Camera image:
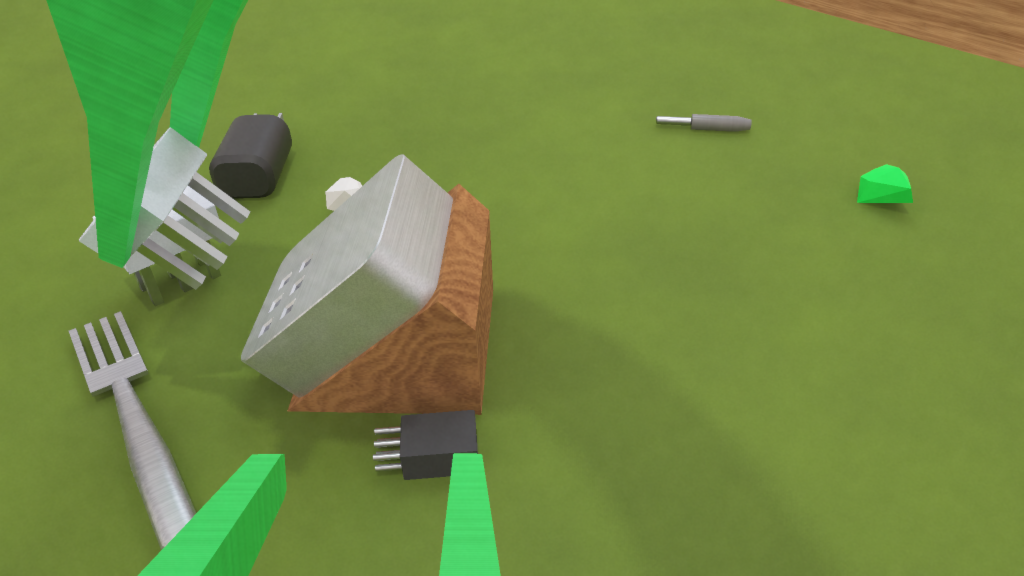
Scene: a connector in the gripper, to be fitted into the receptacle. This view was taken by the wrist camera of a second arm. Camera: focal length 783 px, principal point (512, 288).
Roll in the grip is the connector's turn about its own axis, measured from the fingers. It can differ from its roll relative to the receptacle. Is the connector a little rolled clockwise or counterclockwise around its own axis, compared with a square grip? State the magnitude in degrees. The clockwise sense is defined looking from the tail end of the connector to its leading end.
Counterclockwise, 9°

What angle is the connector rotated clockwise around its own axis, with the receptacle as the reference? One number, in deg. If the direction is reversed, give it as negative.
0

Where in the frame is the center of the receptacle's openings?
(286, 294)

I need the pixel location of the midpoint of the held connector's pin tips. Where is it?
(223, 249)

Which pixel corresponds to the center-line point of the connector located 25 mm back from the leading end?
(154, 201)

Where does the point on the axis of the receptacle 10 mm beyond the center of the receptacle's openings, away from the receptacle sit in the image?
(261, 276)

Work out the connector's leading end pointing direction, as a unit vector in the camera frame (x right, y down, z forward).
[0.69, 0.57, 0.45]

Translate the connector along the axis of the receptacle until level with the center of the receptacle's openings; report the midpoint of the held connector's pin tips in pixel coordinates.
(286, 294)

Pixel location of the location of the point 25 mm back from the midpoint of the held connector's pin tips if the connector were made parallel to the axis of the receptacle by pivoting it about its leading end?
(154, 200)

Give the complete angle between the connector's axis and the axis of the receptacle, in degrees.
0°
